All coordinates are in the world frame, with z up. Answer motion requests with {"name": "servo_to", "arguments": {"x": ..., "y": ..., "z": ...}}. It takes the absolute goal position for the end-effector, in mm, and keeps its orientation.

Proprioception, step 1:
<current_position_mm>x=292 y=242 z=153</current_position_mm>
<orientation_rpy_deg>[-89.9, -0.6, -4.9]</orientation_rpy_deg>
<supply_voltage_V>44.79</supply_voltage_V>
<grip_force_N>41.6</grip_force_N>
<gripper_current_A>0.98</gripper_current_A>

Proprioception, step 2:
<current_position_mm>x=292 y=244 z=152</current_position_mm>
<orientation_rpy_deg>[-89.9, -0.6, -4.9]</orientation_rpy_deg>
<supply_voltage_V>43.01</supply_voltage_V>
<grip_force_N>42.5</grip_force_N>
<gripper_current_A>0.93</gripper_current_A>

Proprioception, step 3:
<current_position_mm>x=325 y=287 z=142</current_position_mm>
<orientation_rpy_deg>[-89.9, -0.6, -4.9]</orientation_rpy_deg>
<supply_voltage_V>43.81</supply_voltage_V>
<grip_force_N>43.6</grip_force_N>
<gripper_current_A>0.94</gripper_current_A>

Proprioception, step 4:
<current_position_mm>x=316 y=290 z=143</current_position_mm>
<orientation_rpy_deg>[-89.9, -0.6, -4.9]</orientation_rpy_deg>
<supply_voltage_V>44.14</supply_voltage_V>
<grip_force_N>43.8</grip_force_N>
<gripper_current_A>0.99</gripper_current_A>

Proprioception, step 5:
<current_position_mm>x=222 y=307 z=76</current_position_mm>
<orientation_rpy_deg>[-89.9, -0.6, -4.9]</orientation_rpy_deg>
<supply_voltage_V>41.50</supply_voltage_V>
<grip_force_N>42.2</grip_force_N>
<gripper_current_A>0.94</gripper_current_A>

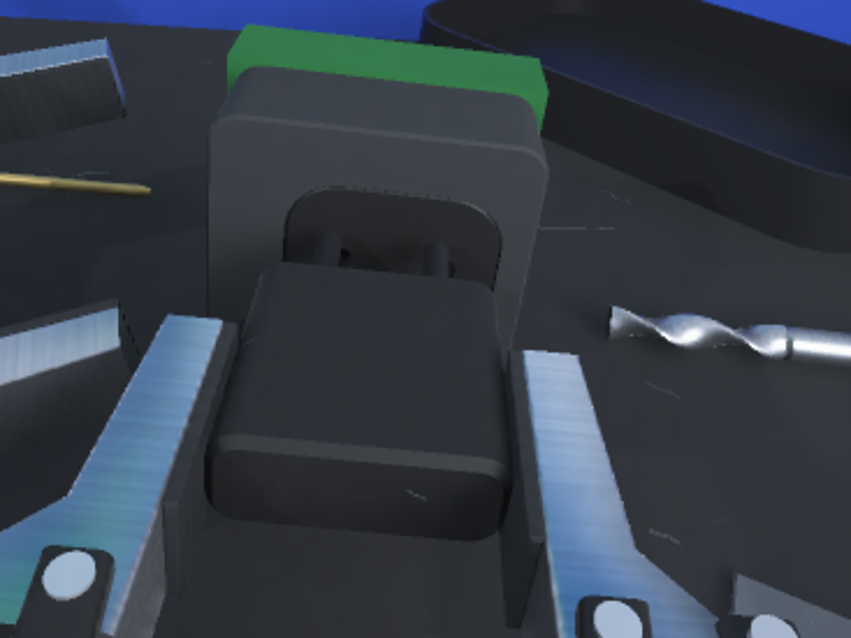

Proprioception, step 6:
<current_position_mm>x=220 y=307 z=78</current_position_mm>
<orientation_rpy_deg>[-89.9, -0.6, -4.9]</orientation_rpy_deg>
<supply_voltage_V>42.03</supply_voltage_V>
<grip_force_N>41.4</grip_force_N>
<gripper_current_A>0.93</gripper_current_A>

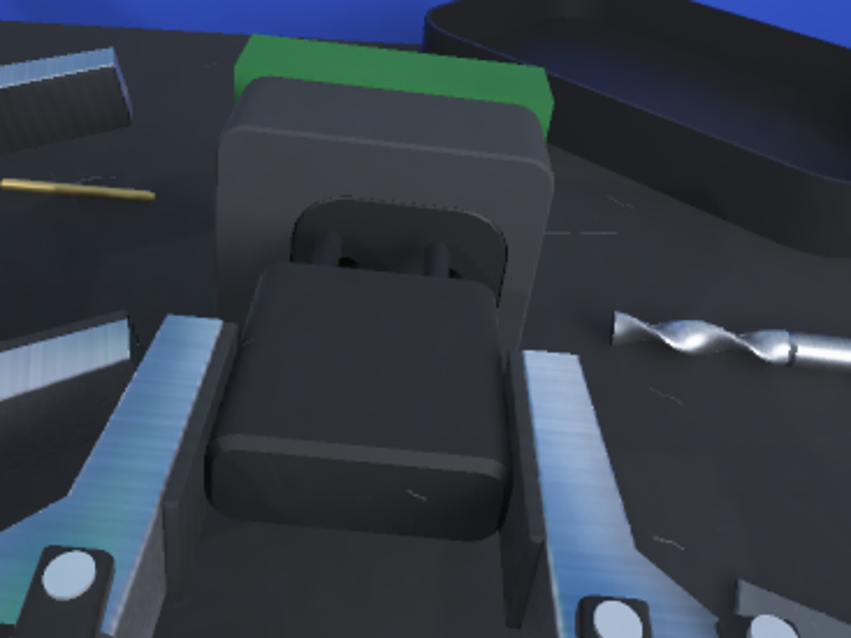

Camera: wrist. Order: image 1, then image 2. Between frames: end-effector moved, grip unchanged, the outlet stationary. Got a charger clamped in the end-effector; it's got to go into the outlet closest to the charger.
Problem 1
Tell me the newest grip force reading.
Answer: 41.4 N
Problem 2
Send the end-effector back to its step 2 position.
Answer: {"name": "servo_to", "arguments": {"x": 292, "y": 244, "z": 152}}
